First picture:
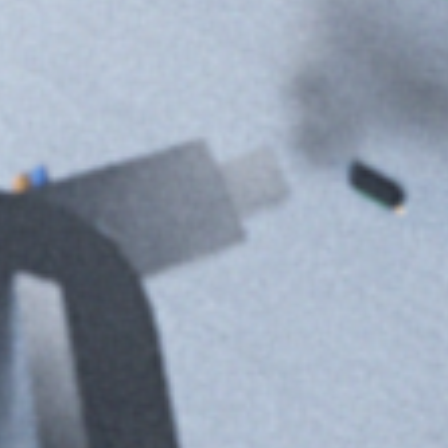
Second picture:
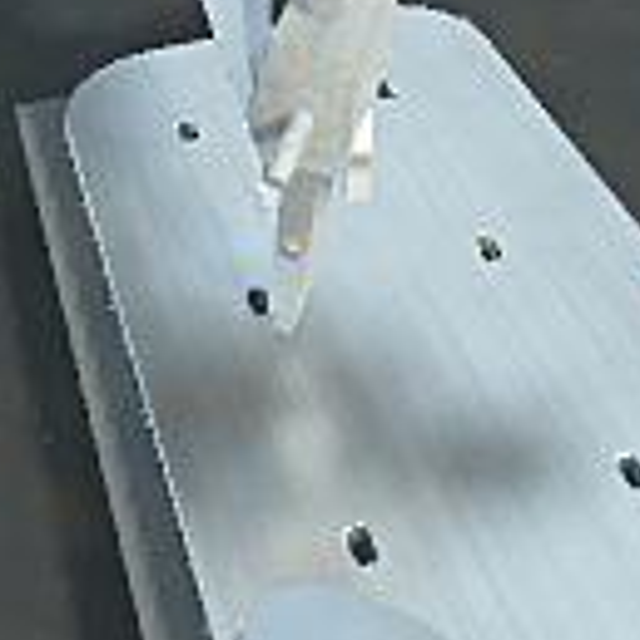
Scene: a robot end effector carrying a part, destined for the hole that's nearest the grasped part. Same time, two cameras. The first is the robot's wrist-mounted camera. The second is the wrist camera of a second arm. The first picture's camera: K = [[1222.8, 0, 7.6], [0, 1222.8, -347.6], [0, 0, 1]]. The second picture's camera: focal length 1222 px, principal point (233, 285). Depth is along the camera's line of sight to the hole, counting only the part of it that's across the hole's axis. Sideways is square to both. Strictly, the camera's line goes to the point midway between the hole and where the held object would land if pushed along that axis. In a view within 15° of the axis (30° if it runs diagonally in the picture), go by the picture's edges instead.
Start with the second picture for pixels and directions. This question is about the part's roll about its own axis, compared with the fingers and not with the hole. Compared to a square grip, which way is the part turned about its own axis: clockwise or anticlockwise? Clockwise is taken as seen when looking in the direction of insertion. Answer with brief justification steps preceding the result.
Across its tip, its midline runs from (280, 314) to (297, 319)
Square in the fingers, that would run from (280, 317) to (297, 316)
So it's rolled about 23° clockwise
=> clockwise

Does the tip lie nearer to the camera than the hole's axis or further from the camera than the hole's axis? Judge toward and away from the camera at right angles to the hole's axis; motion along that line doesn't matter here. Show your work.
The second picture: tip at (288, 316), hole at (259, 301)
The first picture: tip at (274, 176), hole at (375, 186)
Let g be the gap along the axis, d the offset away from the second picture's camera, and s the offset to the right in the second picture
s ≈ 3.9 mm
In the second picture it looks -2.4 mm out along the axis: 0.72 g + 0.7 d - 0.01 s = -2.4
In the first picture it looks -6.0 mm across the axis (down is positive): 0.98 d + 0.19 s = -6.0
Solving: g = 3.4 mm, d = -6.9 mm
=> nearer

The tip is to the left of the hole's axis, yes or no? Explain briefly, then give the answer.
Tip at (288, 316), hole at (259, 301)
Gap along the axis ≈ 3.3 mm
Pushed straight in, it lands at (289, 334)
Its miss has a component of 28.4 px to the right
Scale that way ≈ 7.29 px/mm
Offset = 28.4 / 7.29 = 3.9 mm
=> no

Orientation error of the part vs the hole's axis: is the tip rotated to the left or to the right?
left

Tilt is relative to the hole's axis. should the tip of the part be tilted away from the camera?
no

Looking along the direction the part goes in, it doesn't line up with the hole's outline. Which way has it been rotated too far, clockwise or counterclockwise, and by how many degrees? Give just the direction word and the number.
clockwise 35

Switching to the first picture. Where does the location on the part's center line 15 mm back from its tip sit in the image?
(146, 217)

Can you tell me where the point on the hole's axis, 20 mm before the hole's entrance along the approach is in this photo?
(266, 287)

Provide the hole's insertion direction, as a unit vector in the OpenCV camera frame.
[0.63, -0.04, 0.77]

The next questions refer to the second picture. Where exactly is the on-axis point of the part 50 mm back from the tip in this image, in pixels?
(324, 66)

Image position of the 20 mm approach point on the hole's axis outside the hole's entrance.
(251, 190)

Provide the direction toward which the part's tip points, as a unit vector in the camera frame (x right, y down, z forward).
[-0.03, 0.52, 0.86]

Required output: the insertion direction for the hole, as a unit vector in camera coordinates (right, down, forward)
[0.07, 0.72, 0.69]

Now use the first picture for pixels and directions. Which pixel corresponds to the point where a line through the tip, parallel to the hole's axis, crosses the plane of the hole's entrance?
(291, 162)

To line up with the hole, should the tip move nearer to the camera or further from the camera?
nearer

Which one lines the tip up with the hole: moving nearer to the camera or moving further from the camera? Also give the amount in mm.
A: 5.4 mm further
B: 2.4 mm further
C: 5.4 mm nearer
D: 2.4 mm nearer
C
